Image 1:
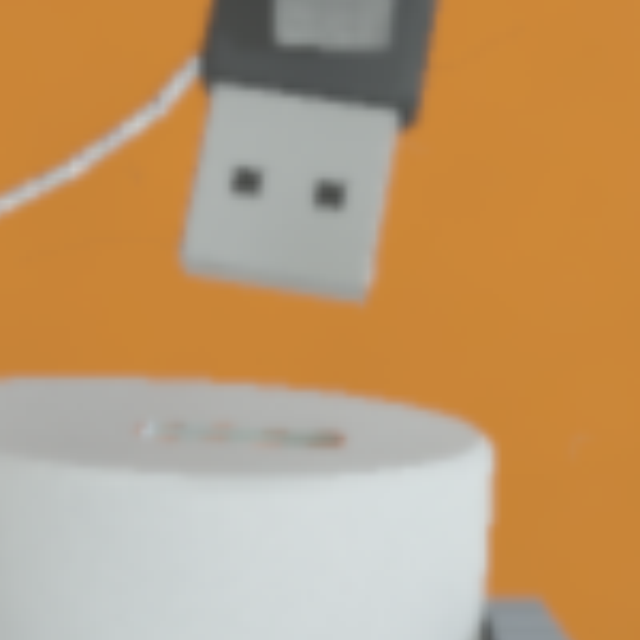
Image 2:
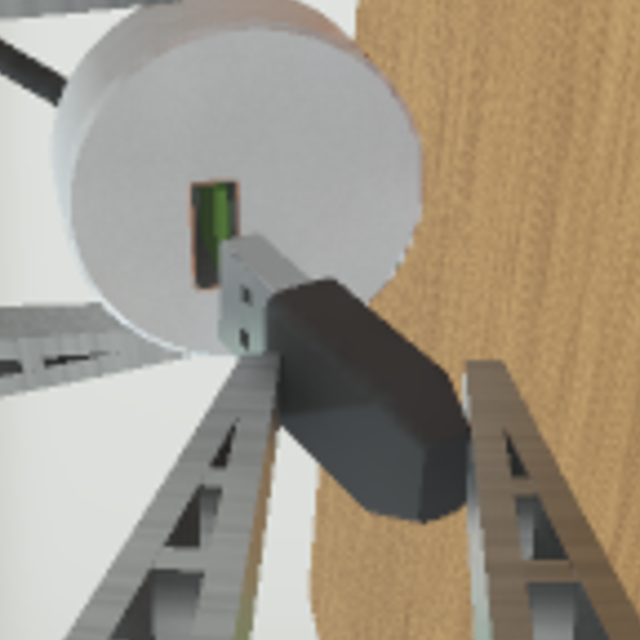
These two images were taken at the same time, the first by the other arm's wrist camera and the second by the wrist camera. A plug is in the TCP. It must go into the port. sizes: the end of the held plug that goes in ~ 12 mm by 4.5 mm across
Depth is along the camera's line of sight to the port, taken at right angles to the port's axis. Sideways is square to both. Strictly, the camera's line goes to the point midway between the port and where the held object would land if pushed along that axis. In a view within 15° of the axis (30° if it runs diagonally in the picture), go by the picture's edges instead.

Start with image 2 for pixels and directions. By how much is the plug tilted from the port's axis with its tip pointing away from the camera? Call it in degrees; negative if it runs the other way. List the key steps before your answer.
Tip at (238, 286)
30 mm back along its center line: (403, 440)
If it were straight, that would be at (307, 430)
The difference has a component of 59.0 px further from the camera
At about 9.4 px/mm, that's 59.0 / 9.4 = 6.3 mm
Its rear end leans asin(6.3 / 30) = 12° that way, so its tip points nearer to the camera
Answer: -12
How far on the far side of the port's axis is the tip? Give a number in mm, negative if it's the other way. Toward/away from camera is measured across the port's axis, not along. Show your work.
Image 2: tip at (238, 286), port at (215, 235)
Image 1: tip at (273, 282), port at (240, 435)
Let g be the gap along the axis, d the offset away from image 2's camera, and s the offset to the right in image 2
s ≈ -0.1 mm
In image 2 it looks 5.6 mm out along the axis: 0.43 g + 0.9 d = 5.6
In image 1 it looks 9.8 mm out along the axis: 0.99 g + 0.05 d + 0.16 s = 9.8
Solving: g = 9.8 mm, d = 1.5 mm
Answer: 1.5
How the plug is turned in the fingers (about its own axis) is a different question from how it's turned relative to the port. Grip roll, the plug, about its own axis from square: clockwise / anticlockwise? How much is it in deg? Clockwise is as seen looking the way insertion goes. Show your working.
Across its tip, its midline runs from (218, 290) to (257, 281)
Square in the fingers, that would run from (218, 291) to (257, 280)
So it's rolled about 2° clockwise
Answer: 2° clockwise
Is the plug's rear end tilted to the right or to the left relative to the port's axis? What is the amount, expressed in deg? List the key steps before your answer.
Tip at (238, 286)
30 mm back along its center line: (403, 440)
If it were straight, that would be at (307, 430)
The difference has a component of 83.9 px to the right
At about 11.64 px/mm, that's 83.9 / 11.64 = 7.2 mm
Its rear end leans asin(7.2 / 30) = 14° that way, so its tip points to the left
Answer: 14° right
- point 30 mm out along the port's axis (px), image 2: (276, 364)
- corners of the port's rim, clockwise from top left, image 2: (191, 185), (236, 181), (239, 284), (195, 288)
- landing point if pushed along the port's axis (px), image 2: (220, 247)
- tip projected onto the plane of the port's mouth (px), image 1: (264, 435)
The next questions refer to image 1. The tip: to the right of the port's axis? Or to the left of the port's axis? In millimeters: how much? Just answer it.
1.5 mm right
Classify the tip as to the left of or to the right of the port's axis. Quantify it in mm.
1.5 mm right
